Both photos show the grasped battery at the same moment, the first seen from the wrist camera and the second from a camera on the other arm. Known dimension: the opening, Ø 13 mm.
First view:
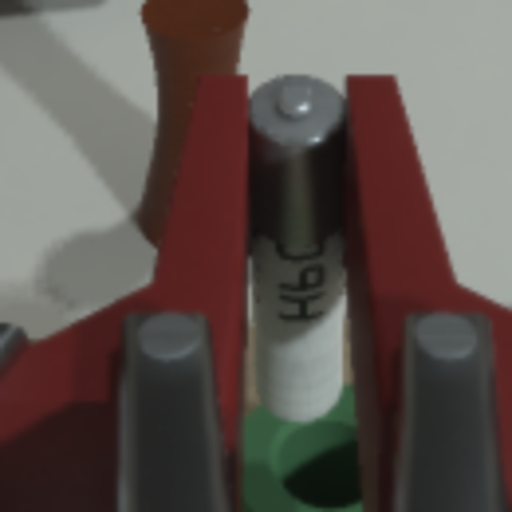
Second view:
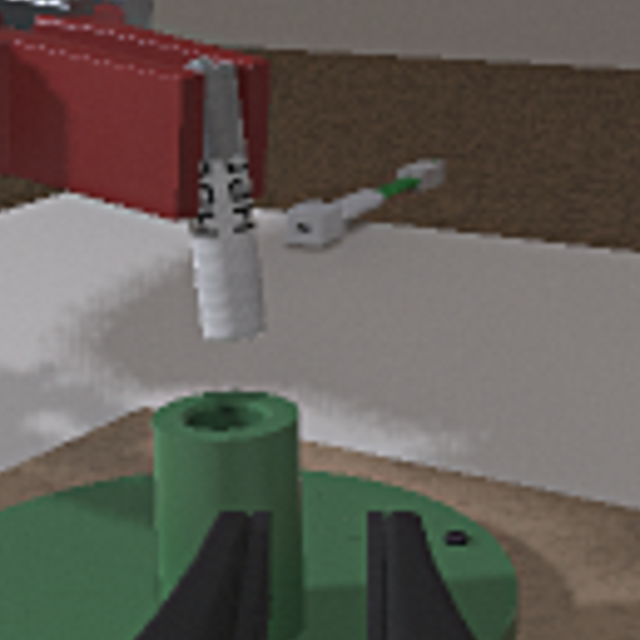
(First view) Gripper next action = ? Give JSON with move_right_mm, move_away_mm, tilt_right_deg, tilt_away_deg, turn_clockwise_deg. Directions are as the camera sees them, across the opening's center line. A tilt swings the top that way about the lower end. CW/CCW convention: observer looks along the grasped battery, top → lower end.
{"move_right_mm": 3.7, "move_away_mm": 0.5, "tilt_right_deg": 0, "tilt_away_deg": 7, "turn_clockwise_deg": 0}

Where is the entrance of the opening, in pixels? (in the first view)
(328, 457)

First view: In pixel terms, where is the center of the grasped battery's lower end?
(298, 384)

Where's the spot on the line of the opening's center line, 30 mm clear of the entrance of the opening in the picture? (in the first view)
(330, 265)

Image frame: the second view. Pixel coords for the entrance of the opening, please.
(225, 414)

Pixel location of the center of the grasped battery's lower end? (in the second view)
(236, 335)

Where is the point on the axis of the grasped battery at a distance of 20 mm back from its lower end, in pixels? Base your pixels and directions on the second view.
(220, 214)

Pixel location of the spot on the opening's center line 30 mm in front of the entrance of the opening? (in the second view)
(218, 234)

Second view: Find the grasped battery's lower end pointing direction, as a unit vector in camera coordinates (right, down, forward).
[0.12, 0.99, 0.11]

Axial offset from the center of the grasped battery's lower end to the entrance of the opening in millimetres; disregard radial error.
12.4 mm

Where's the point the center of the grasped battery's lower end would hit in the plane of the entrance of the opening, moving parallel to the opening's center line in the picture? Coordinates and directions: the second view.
(239, 407)

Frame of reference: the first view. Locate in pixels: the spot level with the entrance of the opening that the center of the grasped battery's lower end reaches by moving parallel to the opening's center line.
(298, 460)
